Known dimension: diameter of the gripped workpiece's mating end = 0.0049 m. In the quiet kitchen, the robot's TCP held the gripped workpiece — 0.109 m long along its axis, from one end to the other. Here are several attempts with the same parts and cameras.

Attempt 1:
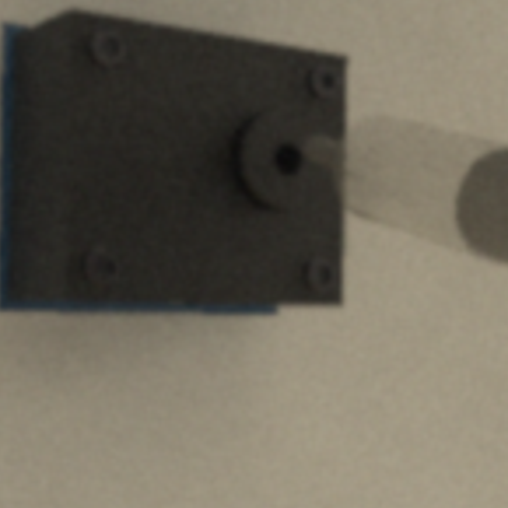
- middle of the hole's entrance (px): (287, 159)

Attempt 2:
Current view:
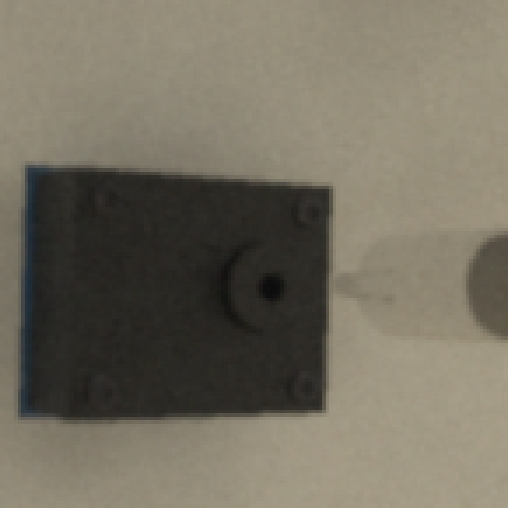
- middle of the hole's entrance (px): (271, 287)

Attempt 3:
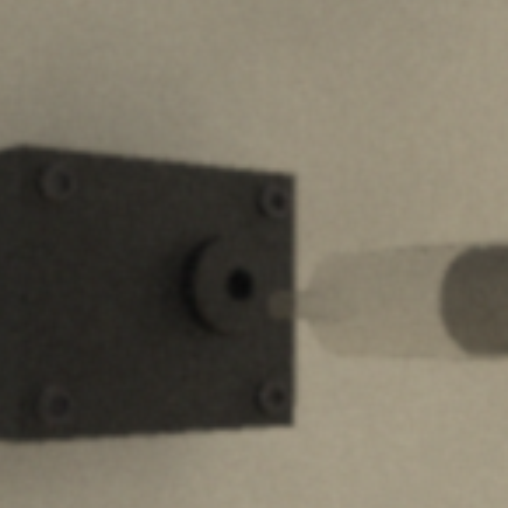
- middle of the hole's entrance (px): (240, 284)

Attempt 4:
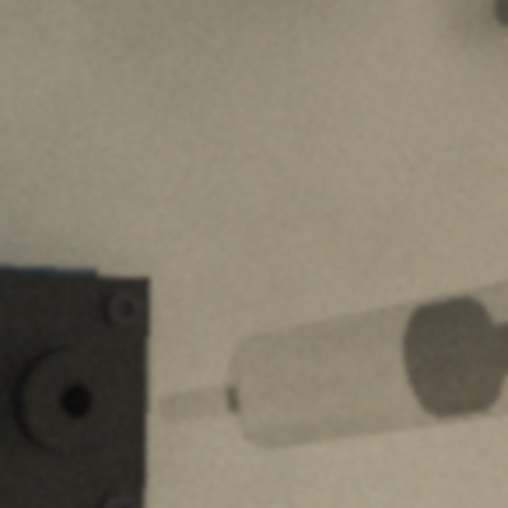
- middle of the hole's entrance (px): (76, 401)

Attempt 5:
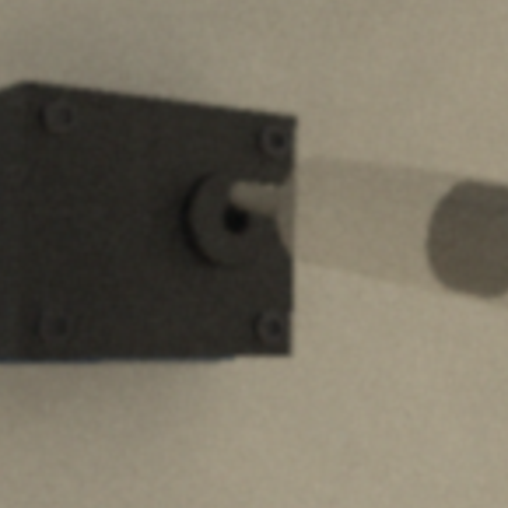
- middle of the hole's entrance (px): (236, 218)
